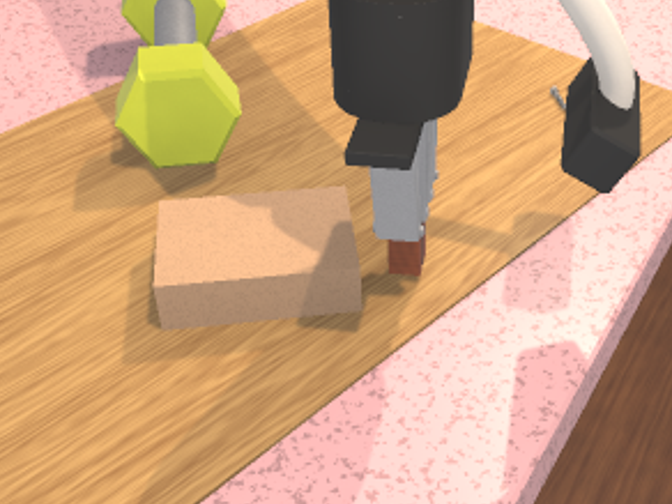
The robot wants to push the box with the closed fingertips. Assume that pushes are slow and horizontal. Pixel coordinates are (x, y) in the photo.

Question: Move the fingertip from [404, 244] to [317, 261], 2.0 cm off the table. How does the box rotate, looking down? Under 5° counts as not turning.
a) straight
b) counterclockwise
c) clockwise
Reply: c
